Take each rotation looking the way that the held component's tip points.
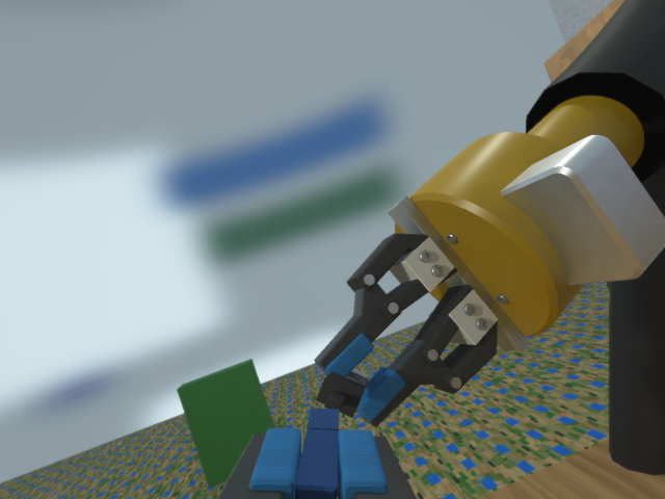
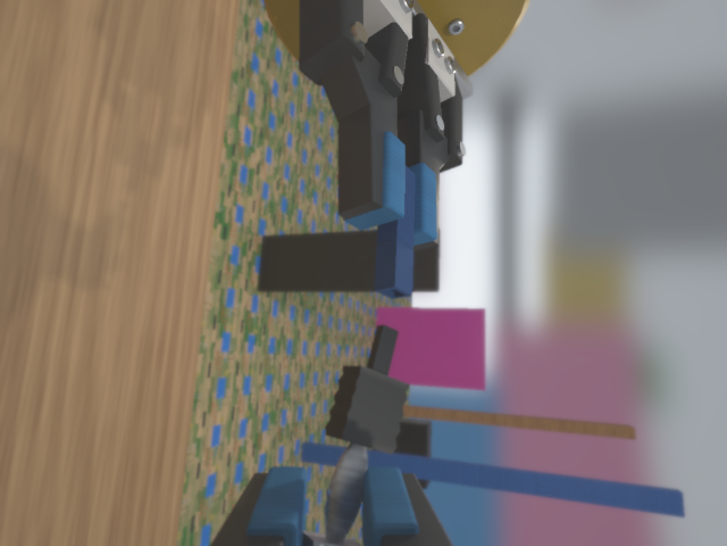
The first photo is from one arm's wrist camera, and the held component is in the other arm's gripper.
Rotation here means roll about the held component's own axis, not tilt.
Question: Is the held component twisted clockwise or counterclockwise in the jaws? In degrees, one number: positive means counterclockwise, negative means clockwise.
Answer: -29
